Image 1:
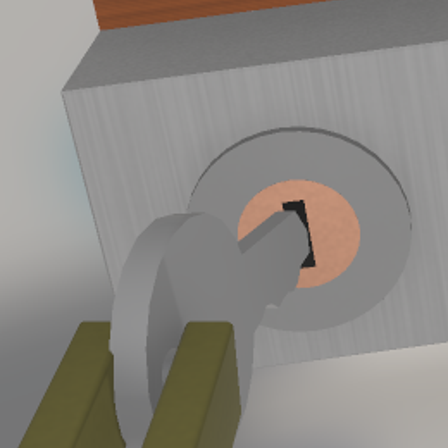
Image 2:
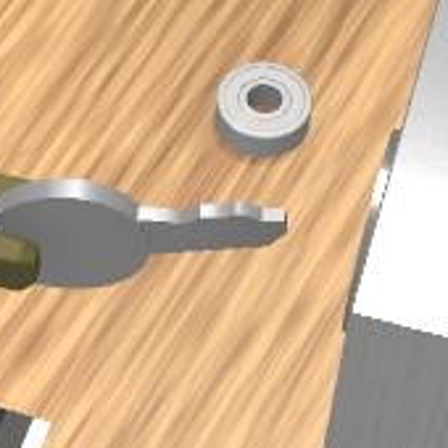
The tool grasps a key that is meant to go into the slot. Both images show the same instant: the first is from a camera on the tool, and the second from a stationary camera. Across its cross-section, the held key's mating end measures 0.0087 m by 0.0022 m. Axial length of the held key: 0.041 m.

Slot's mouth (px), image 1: [299, 234]
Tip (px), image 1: [299, 241]
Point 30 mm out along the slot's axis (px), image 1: [281, 378]
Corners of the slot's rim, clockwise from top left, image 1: [281, 202], [303, 199], [316, 266], [294, 269]
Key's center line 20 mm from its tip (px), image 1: [230, 303]
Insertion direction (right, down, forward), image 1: [-0.07, -0.37, 0.93]
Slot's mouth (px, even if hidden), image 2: [368, 229]
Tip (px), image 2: [286, 220]
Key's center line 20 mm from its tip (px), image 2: [139, 230]
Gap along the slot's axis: 11 mm
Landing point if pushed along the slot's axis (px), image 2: [366, 241]
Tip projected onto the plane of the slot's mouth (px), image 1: [304, 197]
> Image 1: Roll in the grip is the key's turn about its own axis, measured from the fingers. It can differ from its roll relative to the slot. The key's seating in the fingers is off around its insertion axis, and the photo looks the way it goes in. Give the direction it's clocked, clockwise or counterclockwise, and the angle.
counterclockwise, 5°
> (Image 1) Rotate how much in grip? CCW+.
-5°
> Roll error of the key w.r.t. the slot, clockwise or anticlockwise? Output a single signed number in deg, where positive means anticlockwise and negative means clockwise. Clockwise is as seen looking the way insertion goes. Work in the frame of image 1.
-1
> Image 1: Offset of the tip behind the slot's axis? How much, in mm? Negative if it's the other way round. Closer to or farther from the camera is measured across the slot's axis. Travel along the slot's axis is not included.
-5
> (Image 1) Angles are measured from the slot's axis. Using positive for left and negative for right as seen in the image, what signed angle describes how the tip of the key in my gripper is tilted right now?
-17°
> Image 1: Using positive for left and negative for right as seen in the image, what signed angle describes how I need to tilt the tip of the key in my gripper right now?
17°
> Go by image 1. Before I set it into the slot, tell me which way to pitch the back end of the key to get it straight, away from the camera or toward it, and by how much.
Away from the camera by 8°
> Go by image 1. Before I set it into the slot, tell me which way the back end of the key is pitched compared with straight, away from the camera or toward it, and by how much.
Toward the camera by 8°
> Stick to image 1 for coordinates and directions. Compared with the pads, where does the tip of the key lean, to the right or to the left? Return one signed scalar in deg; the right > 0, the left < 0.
11
